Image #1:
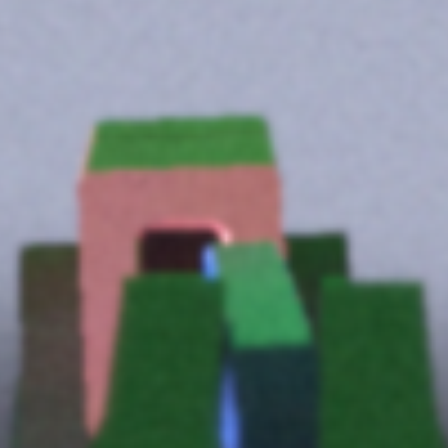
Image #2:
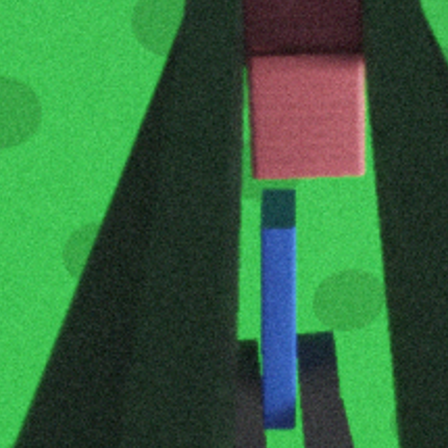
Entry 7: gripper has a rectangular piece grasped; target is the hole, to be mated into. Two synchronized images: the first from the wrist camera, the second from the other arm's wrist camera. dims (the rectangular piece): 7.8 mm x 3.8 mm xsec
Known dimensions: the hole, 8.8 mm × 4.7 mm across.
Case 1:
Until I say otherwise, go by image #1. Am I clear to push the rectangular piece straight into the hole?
Not yet. Move the rectangular piece 3 mm to the left and 1 mm toward the bottom of the picture. Then slide it straight in.
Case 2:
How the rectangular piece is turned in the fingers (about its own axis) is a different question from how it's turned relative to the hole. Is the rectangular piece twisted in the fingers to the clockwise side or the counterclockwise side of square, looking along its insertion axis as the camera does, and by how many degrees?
the counterclockwise side, 4 degrees
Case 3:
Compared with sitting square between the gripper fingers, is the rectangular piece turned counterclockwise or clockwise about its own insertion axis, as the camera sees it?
Counterclockwise
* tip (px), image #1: [245, 314]
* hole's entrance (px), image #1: [184, 304]
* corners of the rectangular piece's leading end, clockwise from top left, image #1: [206, 243], [278, 239], [284, 384], [213, 388]
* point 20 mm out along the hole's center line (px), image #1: [183, 383]
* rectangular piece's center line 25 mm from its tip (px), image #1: [276, 424]
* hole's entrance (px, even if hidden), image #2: [306, 138]
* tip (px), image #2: [278, 208]
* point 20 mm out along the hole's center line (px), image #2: [312, 299]
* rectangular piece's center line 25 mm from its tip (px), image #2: [278, 397]
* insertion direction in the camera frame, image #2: [-0.02, -0.93, -0.37]
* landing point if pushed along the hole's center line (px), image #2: [275, 134]
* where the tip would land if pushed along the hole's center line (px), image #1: [242, 283]
